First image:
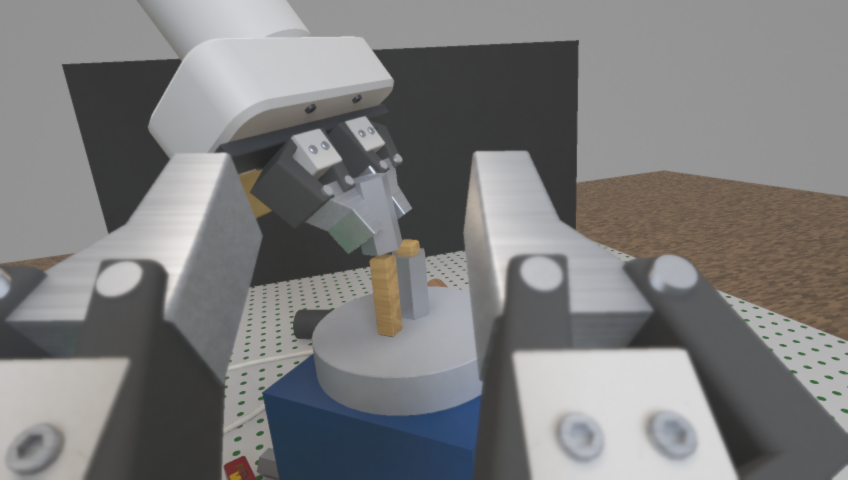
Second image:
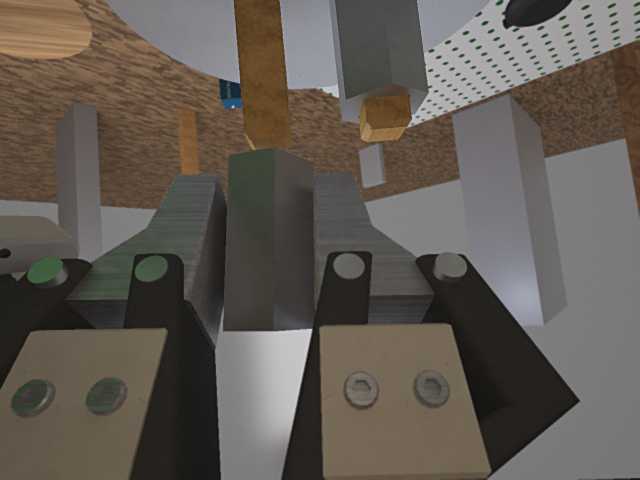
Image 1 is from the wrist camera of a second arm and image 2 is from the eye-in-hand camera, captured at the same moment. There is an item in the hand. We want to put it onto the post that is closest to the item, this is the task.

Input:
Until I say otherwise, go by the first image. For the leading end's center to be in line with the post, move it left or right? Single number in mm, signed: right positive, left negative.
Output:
-0.7
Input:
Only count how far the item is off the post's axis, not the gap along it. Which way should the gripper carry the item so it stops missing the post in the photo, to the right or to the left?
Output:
It should carry it to the left.
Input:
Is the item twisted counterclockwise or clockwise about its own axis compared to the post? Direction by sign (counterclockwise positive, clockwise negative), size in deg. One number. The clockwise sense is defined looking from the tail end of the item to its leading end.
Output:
-13
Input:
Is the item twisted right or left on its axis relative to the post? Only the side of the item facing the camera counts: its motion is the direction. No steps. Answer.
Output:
left
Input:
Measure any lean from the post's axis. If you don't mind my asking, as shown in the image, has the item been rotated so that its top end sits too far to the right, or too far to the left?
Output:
Its top end sits 7° too far to the left.
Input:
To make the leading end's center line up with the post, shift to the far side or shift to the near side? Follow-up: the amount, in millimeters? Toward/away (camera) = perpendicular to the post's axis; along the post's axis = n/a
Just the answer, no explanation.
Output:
far side, 1.2 mm
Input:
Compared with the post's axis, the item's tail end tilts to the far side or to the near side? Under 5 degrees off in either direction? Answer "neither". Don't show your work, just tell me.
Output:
neither
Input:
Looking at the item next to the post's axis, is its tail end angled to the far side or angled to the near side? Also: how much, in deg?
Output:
near side, 1 degree
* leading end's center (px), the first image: (383, 248)
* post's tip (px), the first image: (382, 256)
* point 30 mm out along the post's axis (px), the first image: (375, 194)
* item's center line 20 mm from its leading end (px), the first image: (373, 208)
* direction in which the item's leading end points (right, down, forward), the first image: [0.20, 0.93, 0.30]
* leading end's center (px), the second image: (270, 166)
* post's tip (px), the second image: (270, 144)
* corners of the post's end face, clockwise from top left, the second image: (248, 139), (287, 136), (289, 149), (255, 152)
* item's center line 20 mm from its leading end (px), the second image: (269, 257)
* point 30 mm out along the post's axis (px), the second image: (282, 284)
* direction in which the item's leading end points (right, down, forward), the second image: [-0.02, -0.98, 0.19]
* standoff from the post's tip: 4.3 mm
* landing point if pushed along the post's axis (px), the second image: (268, 147)
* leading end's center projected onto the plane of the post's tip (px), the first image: (383, 257)
